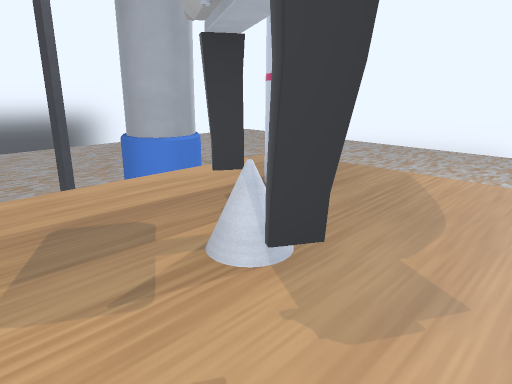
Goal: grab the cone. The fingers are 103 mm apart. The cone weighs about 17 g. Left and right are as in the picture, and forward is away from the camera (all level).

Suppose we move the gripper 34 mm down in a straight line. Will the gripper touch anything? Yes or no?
Yes
